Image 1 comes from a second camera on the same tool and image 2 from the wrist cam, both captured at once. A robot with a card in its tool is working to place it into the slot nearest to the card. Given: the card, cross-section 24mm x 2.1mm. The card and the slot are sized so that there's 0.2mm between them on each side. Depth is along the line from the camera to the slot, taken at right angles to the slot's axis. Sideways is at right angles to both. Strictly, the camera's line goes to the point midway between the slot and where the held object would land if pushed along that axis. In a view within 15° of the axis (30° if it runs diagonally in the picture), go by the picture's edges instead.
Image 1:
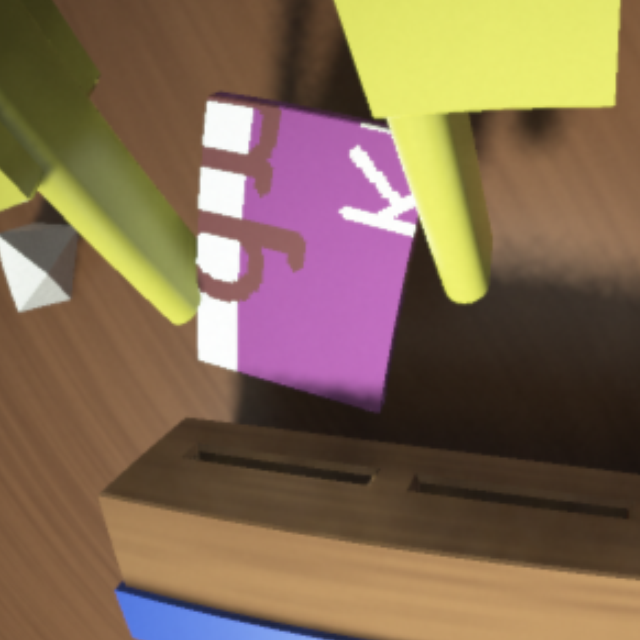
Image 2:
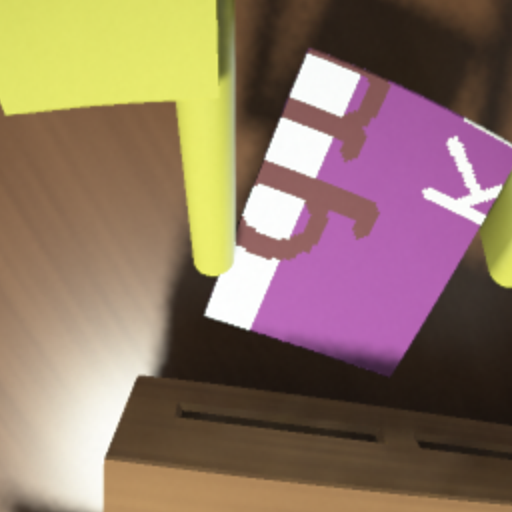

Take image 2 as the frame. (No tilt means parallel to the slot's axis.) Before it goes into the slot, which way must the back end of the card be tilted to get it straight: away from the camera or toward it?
The back end must be tilted 10° away from the camera.
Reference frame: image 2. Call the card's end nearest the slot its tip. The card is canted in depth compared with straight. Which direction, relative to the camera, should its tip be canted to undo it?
Toward the camera
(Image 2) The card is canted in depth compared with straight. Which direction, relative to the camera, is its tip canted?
Away from the camera
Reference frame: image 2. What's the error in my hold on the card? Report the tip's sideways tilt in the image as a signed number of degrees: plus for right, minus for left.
-13°
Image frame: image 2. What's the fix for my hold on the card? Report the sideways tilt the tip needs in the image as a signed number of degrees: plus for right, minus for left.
13°
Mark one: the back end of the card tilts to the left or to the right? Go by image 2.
right
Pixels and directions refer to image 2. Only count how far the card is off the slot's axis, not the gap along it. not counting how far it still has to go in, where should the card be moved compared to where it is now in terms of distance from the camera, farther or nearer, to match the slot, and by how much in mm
nearer, 3.7 mm
